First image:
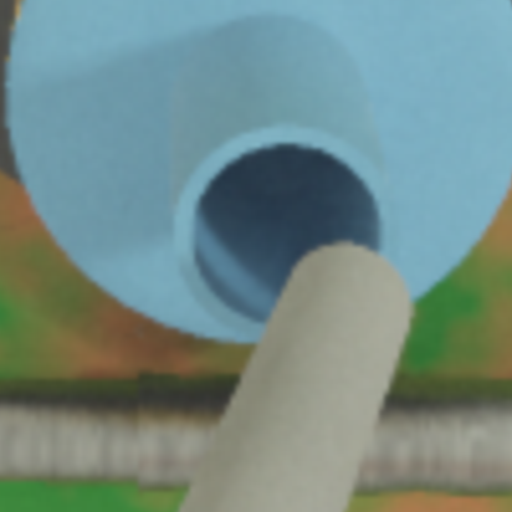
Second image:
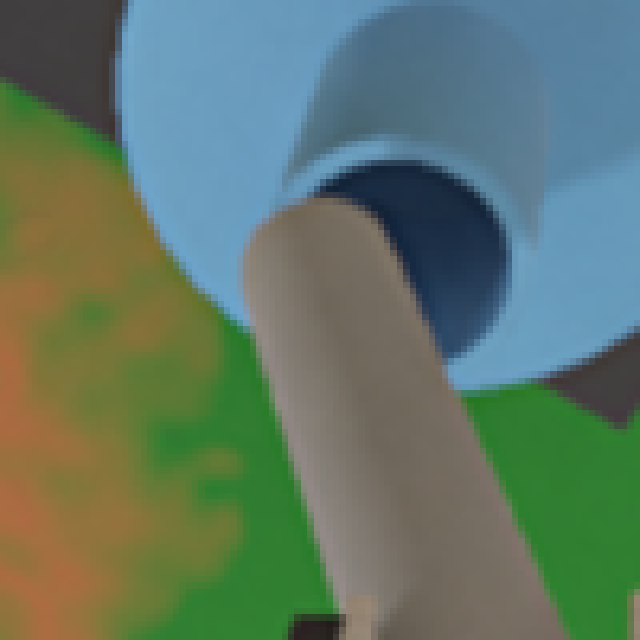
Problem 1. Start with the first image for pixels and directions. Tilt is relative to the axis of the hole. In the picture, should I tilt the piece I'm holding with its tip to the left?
Yes
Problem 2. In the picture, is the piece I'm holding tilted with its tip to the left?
No
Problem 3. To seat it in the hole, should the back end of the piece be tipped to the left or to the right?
right
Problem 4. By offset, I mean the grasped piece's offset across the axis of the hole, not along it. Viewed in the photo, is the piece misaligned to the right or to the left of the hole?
Right
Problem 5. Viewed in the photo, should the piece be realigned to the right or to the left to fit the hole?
Left
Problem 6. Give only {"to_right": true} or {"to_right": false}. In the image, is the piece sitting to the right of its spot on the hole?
{"to_right": true}
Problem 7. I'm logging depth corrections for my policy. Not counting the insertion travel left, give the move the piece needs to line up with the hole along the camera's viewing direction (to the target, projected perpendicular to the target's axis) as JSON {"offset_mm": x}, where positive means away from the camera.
{"offset_mm": -3}
